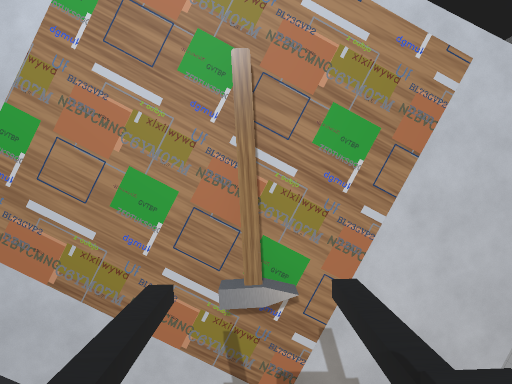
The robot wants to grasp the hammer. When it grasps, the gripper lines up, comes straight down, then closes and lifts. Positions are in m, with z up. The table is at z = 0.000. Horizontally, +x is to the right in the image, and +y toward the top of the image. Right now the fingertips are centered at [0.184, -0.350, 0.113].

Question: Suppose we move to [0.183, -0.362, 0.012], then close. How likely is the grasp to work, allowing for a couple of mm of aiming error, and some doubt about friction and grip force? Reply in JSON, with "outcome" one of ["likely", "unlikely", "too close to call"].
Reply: {"outcome": "too close to call"}
